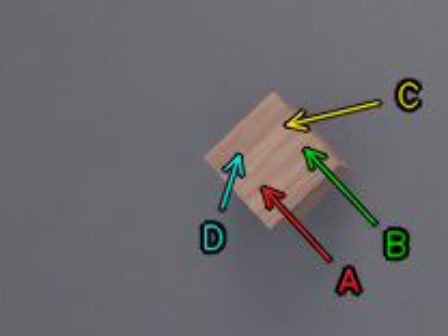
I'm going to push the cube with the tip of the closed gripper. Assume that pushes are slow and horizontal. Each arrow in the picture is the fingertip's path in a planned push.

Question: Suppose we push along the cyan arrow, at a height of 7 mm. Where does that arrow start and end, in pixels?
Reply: From [221, 208] to [238, 156]

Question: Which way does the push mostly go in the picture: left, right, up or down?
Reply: up

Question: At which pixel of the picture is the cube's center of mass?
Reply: [282, 164]

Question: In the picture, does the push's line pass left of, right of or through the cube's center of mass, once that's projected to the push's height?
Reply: Left of it

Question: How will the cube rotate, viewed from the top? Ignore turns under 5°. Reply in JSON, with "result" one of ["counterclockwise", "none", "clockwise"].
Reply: {"result": "clockwise"}
